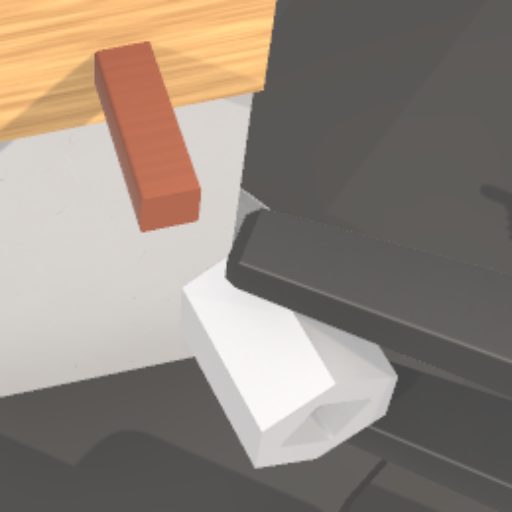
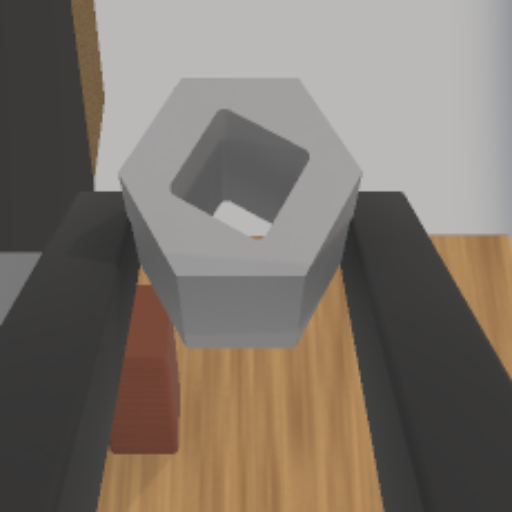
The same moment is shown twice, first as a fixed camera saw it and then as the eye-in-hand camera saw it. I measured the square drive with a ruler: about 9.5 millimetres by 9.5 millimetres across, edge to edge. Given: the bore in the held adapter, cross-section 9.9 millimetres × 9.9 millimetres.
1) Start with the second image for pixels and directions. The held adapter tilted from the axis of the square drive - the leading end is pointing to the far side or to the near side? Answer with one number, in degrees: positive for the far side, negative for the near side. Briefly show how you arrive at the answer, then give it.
If it were straight, the held adapter would be seen about 29° from end-on
It's seen about 19° from end-on
Its back end leans 29 - 19 = 10° to the near side, so its leading end points to the far side
Answer: +10
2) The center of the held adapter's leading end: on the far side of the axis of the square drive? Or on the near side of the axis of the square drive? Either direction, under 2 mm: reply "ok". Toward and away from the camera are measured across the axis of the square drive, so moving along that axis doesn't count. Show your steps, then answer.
The second image: leading end at (240, 257), square drive at (130, 320)
The first image: leading end at (242, 281), square drive at (170, 210)
Let g be the gap along the axis, d the offset away from the second image's camera, and s the offset to the right in the second image
s ≈ 13.2 mm
In the second image it looks 4.2 mm out along the axis: 0.46 g + 0.89 d - 0.08 s = 4.2
In the first image it looks 12.4 mm out along the axis: 0.86 g - 0.05 d - 0.51 s = 12.4
Solving: g = 21.9 mm, d = -5.4 mm
Answer: Near side
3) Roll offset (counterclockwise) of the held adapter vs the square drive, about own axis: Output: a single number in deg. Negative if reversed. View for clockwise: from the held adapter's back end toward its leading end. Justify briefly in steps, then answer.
Across its leading end, its midline runs from (163, 214) to (320, 301)
Matched to the square drive, that would run from (150, 257) to (330, 257)
So it's rolled about 30° clockwise
Answer: -30
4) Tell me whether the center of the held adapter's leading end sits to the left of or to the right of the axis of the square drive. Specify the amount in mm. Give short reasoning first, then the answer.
Leading end at (240, 257), square drive at (130, 320)
Gap along the axis ≈ 22.0 mm
Pushed straight on, it lands at (241, 349)
Its miss has a component of 108.4 px right
Scale that way ≈ 8.18 px/mm
Offset = 108.4 / 8.18 = 13.3 mm
Answer: 13.3 mm right
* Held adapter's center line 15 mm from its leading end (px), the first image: (295, 371)
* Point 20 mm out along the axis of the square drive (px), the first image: (207, 322)
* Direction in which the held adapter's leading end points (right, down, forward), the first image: [-0.36, -0.72, 0.60]
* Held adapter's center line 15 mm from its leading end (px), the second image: (240, 204)
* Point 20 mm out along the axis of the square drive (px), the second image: (117, 236)
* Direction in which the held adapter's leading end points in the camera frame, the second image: [0.00, 0.56, 0.83]
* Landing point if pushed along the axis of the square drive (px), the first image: (198, 155)
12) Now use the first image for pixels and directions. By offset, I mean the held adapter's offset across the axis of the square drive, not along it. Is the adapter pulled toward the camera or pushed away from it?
pulled
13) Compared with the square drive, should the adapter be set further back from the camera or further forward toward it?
Further back
